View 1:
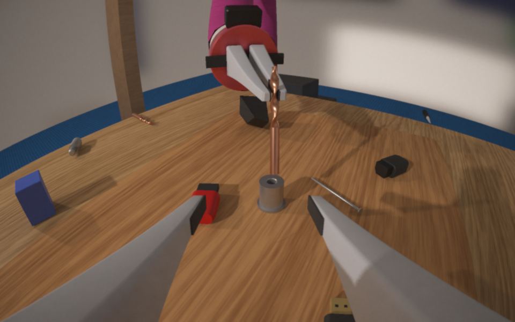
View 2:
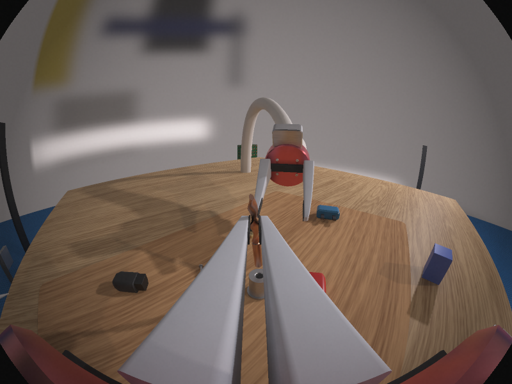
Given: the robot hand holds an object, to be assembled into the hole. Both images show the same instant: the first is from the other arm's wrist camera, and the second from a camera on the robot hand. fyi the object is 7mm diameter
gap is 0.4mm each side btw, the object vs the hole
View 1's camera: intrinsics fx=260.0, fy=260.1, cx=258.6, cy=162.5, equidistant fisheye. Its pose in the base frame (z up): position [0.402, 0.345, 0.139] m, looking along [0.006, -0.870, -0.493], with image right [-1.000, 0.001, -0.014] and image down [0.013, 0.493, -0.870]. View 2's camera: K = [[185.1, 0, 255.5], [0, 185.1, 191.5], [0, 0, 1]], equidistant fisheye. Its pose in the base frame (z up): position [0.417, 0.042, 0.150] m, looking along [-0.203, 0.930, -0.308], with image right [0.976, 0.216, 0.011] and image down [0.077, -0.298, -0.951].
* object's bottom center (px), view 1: (274, 174)
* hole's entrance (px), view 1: (271, 181)
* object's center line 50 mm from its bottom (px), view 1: (274, 108)
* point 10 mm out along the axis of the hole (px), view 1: (271, 170)
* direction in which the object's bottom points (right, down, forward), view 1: [0.01, 0.98, 0.19]
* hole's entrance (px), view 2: (259, 275)
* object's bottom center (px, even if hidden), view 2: (258, 264)
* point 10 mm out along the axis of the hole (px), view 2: (259, 267)
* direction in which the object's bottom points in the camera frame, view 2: [0.06, 0.81, 0.58]
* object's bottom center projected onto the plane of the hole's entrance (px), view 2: (258, 272)
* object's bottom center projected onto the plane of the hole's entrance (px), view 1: (274, 184)

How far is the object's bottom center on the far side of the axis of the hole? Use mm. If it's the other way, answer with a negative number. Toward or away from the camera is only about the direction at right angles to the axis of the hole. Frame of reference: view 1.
-4.6

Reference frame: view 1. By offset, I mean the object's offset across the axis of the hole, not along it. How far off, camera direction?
4.6 mm too close to the camera.

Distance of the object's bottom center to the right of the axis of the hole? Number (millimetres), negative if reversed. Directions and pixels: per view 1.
2.3

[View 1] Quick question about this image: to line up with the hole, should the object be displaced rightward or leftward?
It should be displaced leftward.

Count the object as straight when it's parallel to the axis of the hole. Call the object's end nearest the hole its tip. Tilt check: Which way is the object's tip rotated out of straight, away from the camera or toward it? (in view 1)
The tip is rotated 18° toward the camera.

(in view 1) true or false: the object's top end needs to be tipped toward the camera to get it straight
true

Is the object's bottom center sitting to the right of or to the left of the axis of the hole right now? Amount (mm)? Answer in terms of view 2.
left, 1.1 mm

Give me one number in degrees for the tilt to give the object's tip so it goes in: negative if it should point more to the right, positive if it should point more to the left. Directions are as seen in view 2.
+4°

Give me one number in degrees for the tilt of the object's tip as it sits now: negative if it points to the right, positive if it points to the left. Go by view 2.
-4°
